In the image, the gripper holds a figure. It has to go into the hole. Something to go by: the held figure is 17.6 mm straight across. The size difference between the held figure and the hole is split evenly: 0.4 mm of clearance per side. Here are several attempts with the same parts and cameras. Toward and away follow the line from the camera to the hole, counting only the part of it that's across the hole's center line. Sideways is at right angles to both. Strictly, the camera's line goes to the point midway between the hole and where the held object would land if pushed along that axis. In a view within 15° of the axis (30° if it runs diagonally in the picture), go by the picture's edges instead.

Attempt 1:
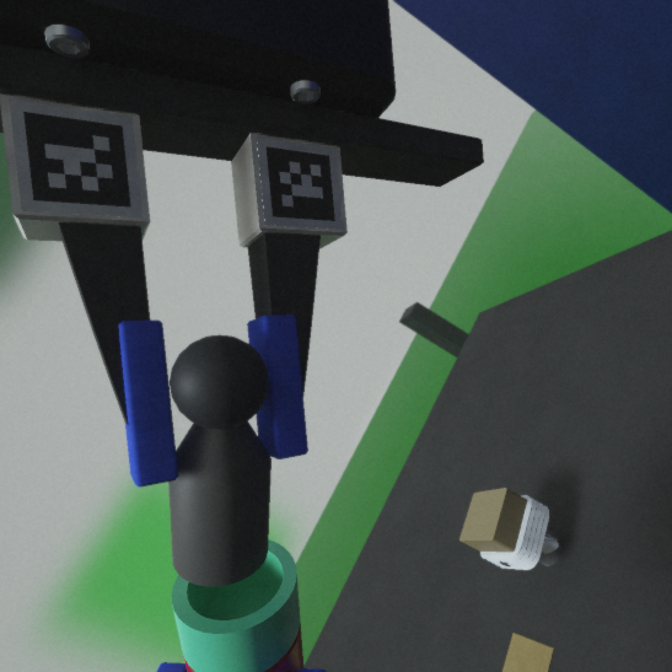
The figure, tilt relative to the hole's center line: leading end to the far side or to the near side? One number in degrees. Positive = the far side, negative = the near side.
-0.3
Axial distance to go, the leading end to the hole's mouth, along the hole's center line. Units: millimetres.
6.5 mm

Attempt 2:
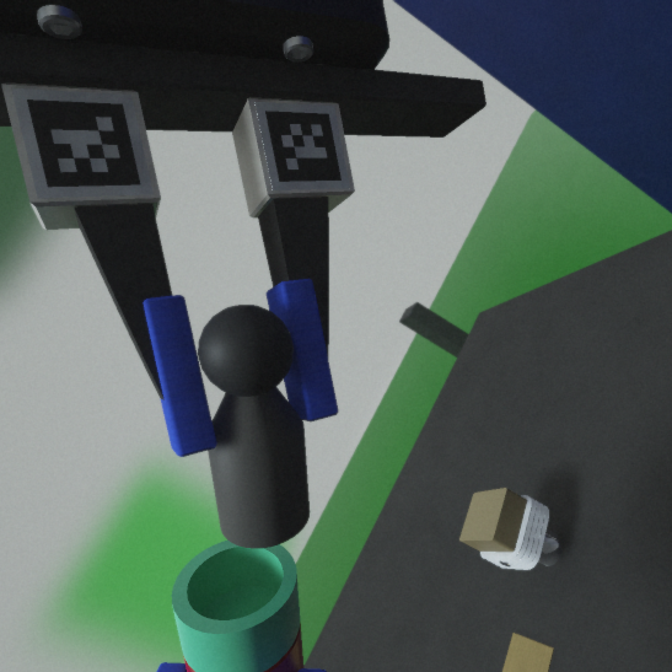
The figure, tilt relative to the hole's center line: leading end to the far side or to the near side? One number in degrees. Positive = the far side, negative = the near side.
0.1
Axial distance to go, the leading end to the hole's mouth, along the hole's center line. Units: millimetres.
10.6 mm

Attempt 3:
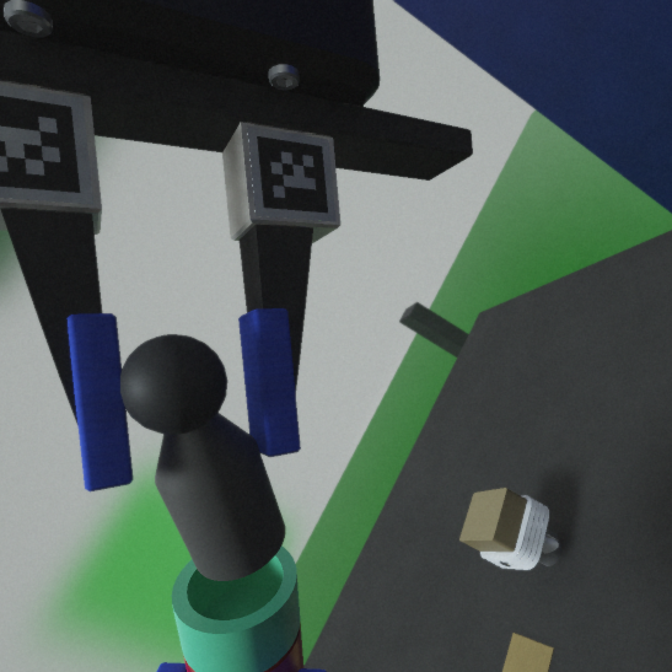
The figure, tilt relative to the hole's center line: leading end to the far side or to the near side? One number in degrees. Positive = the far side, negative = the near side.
1.6
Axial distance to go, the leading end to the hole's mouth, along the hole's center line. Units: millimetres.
8.6 mm

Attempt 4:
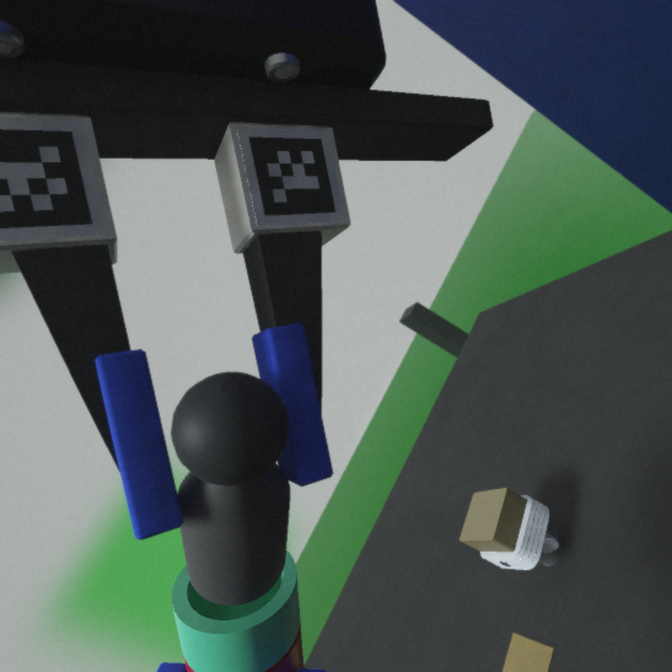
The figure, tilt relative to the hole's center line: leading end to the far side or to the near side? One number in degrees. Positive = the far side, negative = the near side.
18.4
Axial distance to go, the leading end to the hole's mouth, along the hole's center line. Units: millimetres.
8.1 mm
